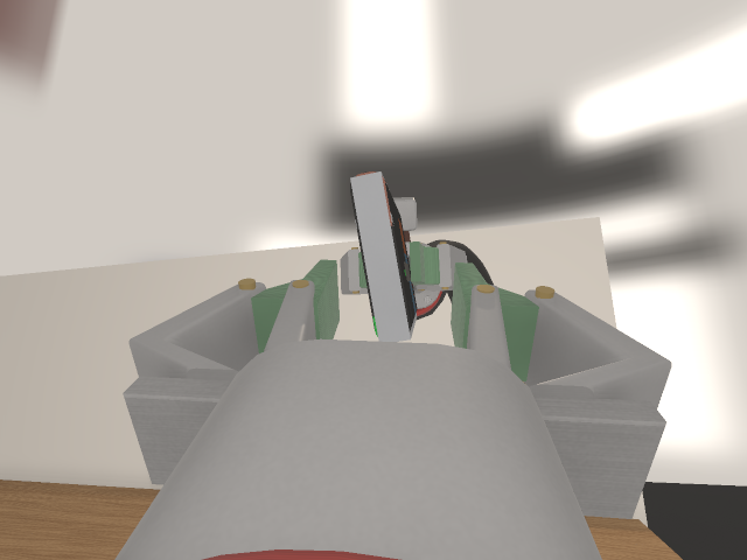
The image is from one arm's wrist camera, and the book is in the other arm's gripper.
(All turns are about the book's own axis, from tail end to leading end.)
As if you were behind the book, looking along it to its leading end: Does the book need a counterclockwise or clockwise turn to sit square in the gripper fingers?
counterclockwise

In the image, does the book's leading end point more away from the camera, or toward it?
toward
